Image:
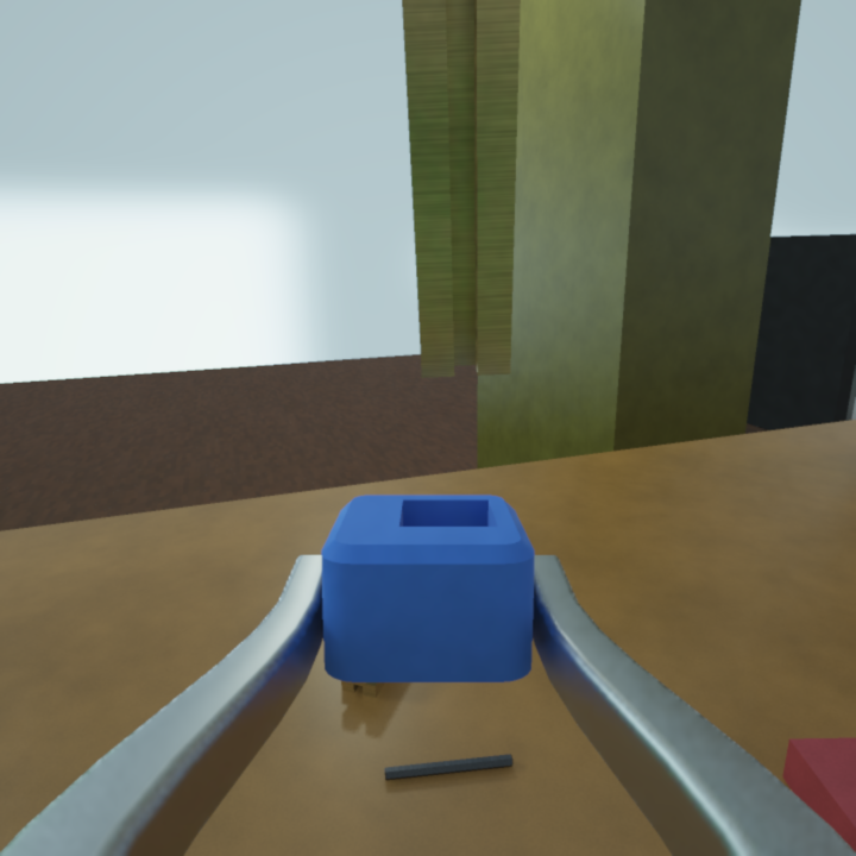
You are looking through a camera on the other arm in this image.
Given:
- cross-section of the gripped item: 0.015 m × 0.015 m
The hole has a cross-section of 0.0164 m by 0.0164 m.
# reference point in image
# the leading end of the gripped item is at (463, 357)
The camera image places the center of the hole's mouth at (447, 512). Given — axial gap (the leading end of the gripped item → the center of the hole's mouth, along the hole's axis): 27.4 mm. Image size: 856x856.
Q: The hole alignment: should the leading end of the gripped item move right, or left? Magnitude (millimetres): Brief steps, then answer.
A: Tip at (463, 357), hole at (447, 512)
Gap along the axis ≈ 27.4 mm
Pushed straight in, it lands at (462, 505)
Its miss has a component of 15.1 px right
Scale that way ≈ 5.48 px/mm
Offset = 15.1 / 5.48 = 2.8 mm
So: 2.8 mm left
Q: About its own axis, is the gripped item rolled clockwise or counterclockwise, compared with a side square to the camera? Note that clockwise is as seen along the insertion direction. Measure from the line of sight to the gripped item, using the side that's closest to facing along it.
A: counterclockwise
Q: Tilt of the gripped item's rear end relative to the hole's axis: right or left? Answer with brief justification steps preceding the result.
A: Tip at (463, 357)
50 mm back along its center line: (458, 26)
If it were straight, that would be at (466, 56)
The difference has a component of 8.6 px left
At about 6.55 px/mm, that's 8.6 / 6.55 = 1.3 mm
Its rear end leans asin(1.3 / 50) = 1° that way, so its tip points right
So: left
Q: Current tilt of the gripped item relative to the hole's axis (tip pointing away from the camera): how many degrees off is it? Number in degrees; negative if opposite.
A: +22
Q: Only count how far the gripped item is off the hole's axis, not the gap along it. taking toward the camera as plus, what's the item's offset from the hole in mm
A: -4.5 mm
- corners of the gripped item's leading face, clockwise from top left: (421, 343), (500, 340), (510, 374), (421, 377)
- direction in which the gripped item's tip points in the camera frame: [0.04, 0.86, 0.51]
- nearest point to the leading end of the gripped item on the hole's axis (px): (447, 358)
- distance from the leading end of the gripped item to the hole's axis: 5.3 mm
